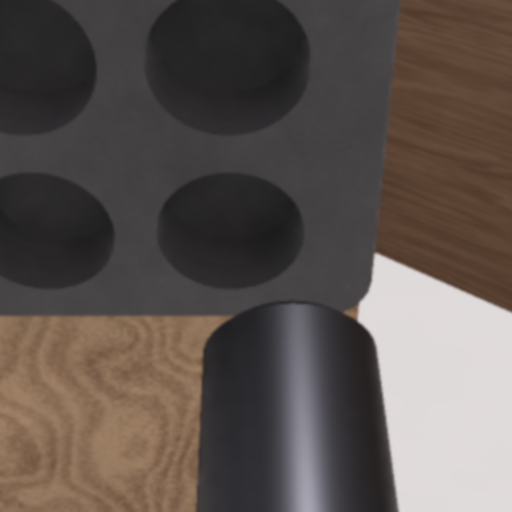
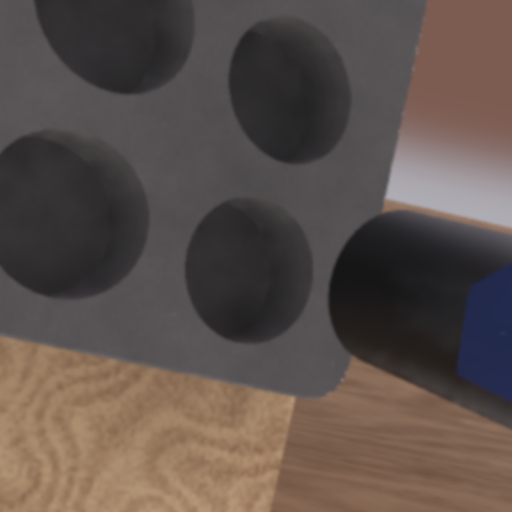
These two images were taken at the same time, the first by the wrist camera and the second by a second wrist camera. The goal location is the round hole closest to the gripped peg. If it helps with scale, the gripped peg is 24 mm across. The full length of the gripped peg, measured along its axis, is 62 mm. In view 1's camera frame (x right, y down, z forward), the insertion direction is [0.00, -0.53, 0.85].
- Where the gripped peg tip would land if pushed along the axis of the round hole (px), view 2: (295, 282)

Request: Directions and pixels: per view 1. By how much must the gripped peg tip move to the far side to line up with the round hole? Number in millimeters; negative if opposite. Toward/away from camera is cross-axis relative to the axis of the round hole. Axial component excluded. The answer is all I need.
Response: 0.2

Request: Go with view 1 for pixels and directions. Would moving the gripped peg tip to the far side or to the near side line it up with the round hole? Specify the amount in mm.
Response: Far side, 0.2 mm
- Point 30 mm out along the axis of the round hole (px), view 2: (363, 274)
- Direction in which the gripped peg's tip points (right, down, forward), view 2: [-0.63, -0.25, 0.74]

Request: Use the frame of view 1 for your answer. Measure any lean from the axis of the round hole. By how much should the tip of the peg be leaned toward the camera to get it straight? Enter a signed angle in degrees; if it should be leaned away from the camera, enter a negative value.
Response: -10.2°

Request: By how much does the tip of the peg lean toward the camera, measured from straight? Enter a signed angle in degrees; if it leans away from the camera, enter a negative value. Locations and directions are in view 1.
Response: 10.2°
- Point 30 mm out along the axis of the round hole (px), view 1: (225, 373)
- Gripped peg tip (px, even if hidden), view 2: (387, 286)
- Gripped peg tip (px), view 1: (289, 344)
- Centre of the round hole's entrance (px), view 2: (252, 270)
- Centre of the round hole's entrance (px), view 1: (230, 233)

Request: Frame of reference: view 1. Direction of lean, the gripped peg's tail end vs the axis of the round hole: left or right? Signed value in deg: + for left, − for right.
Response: -0.1
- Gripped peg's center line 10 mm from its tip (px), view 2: (428, 300)
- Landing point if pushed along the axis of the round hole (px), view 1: (283, 232)

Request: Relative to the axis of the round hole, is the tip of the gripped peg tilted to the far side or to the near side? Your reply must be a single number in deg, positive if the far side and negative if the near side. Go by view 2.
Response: 2.0

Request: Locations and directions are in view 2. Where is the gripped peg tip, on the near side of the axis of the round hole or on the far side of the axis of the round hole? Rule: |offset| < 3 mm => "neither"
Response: Far side

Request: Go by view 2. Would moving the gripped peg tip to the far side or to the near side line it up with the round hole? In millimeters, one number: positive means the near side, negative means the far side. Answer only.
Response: 8.6
